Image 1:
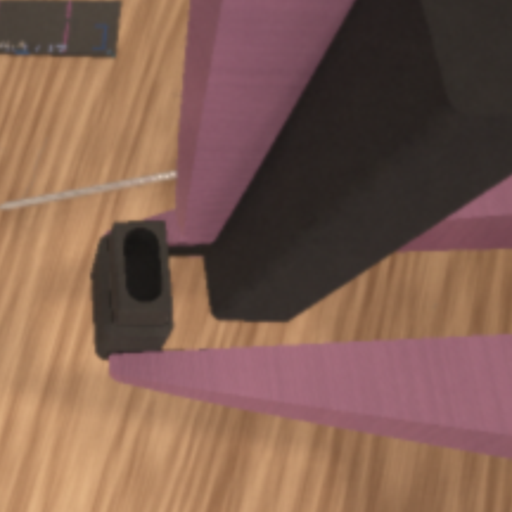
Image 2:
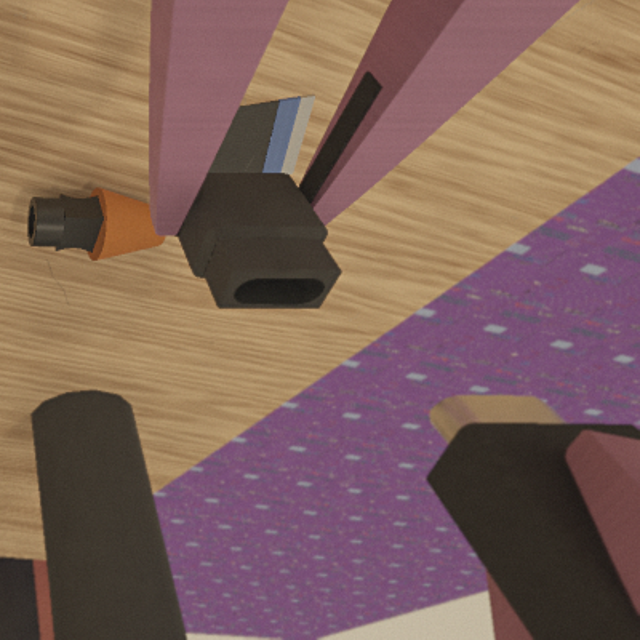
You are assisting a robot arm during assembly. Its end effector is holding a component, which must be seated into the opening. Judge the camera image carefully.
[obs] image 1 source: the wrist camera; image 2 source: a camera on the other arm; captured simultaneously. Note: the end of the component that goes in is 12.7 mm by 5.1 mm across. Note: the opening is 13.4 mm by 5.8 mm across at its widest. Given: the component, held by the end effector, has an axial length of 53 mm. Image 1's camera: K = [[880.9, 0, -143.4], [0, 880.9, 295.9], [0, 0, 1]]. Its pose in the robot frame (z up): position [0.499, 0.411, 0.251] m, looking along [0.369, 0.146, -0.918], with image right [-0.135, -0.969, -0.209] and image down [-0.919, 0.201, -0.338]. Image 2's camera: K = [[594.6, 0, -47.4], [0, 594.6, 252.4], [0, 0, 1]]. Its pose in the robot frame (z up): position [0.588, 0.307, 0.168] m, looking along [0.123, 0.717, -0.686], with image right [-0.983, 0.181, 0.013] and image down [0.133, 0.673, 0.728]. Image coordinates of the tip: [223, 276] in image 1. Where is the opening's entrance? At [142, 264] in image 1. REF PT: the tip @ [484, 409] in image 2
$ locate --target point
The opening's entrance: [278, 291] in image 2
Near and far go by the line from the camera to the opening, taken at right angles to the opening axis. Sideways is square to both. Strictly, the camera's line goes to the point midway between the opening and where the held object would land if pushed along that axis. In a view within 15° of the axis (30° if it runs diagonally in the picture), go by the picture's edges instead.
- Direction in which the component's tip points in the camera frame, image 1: [-0.02, 0.38, 0.93]
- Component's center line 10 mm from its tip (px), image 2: [554, 486]
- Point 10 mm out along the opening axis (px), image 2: [306, 343]
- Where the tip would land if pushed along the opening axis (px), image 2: [377, 263]
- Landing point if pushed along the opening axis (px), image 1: [187, 334]
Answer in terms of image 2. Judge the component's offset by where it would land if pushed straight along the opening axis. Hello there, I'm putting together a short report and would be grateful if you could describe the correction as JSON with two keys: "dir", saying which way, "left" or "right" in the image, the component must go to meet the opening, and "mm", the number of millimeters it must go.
{"dir": "left", "mm": 13}
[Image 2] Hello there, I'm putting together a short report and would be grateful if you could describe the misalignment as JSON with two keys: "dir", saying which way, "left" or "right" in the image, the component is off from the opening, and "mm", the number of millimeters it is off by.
{"dir": "right", "mm": 13}
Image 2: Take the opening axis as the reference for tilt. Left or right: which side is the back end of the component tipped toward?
Right
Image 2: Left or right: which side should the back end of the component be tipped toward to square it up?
Left
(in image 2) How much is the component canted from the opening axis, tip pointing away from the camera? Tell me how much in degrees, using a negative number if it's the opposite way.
+8
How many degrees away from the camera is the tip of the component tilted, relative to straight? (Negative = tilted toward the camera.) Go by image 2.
8°
